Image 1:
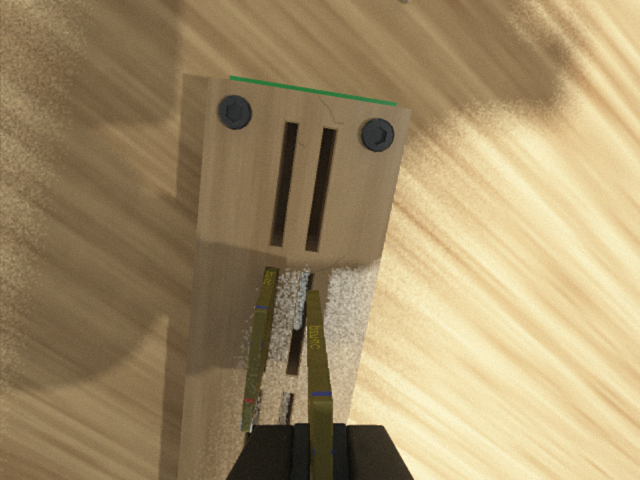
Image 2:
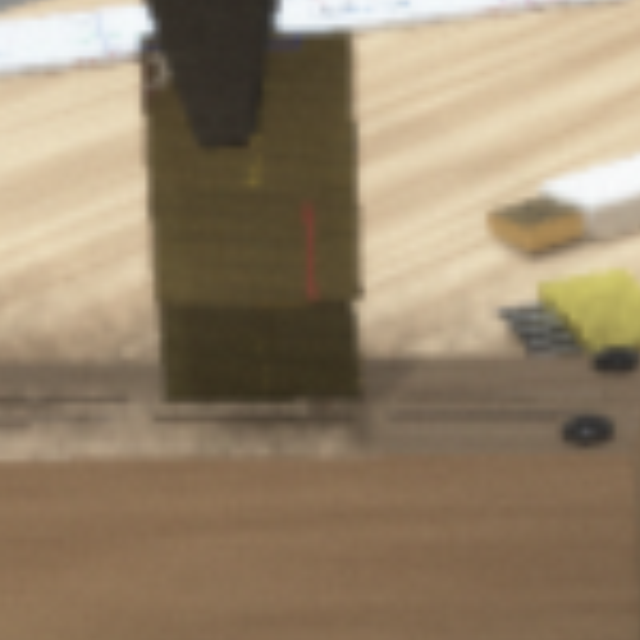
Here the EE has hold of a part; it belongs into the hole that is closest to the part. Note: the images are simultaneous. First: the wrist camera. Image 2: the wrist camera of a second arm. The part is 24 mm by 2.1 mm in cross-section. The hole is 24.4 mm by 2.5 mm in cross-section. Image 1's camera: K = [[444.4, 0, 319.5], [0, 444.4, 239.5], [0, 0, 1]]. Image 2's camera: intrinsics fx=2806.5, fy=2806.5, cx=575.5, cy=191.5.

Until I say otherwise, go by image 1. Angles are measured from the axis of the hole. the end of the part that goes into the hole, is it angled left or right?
left
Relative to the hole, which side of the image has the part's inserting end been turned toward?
Left
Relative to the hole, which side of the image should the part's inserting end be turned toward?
Right
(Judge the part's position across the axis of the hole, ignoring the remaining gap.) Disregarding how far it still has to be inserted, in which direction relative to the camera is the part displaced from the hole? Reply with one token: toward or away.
toward
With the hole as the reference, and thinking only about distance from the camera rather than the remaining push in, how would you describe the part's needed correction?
Further from the camera
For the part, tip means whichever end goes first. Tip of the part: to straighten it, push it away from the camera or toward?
Toward
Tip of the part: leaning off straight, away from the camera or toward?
Away
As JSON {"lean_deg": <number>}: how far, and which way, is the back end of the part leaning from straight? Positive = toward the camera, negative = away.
{"lean_deg": 2}
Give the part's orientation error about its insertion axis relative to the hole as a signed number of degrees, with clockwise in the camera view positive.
-9°
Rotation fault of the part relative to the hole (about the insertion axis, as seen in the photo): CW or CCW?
CCW
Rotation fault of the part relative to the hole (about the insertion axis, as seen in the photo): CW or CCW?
CCW
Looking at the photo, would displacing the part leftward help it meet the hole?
Yes
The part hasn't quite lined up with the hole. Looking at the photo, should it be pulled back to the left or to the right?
It should be pulled back to the left.
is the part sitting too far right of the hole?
yes
